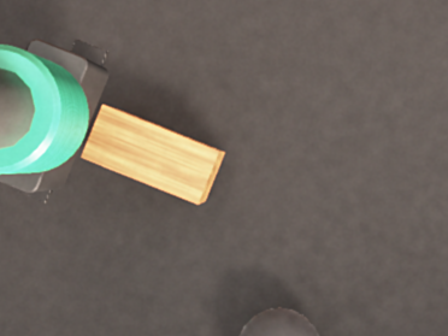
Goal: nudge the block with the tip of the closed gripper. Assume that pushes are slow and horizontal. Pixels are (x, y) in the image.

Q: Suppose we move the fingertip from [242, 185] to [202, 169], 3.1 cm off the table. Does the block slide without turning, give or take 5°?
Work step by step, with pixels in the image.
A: In the image, it goes mostly left.
The center of mass is at [155, 154].
The push's line passes through the center of mass.
Pushing left, through the center of mass, slides it with almost no turn.
Answer: Yes
